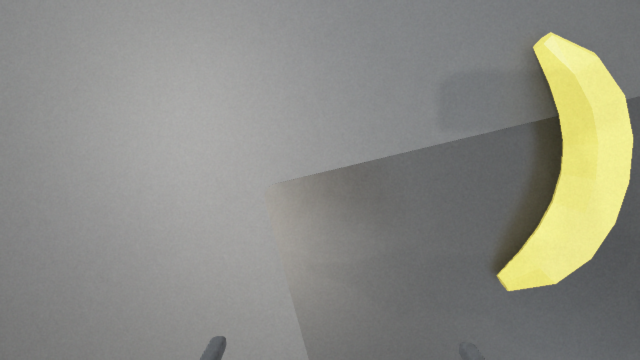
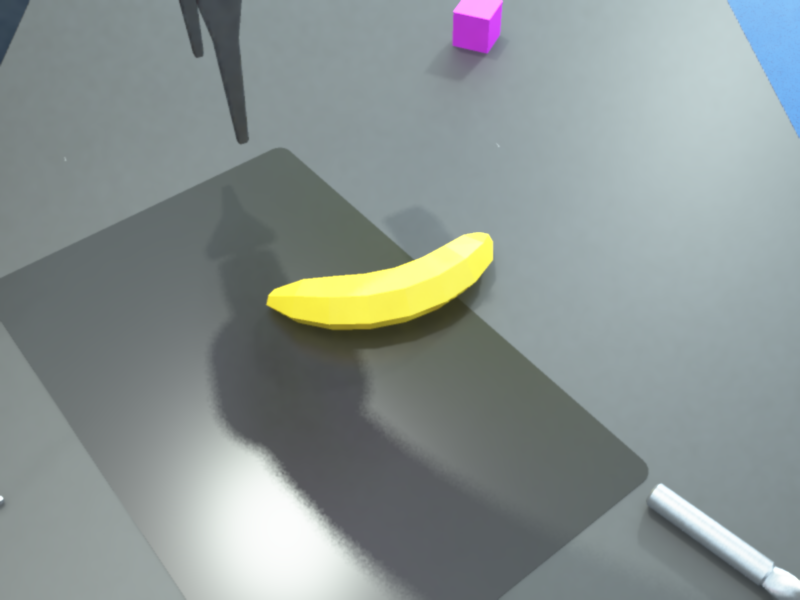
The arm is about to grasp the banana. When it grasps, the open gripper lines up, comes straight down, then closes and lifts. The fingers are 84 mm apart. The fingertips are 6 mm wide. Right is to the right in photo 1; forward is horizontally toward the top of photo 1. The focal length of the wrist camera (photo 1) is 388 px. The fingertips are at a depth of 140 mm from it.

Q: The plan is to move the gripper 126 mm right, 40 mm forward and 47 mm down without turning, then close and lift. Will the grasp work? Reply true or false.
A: false
